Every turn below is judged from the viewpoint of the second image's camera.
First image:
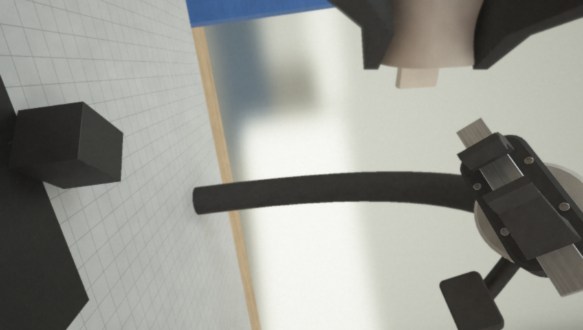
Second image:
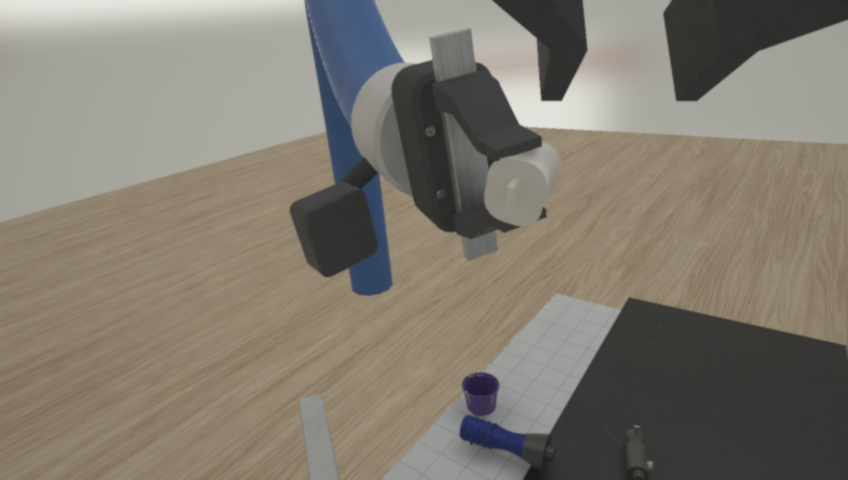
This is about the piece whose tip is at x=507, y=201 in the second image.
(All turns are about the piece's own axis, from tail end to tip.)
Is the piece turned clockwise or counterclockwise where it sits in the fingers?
clockwise
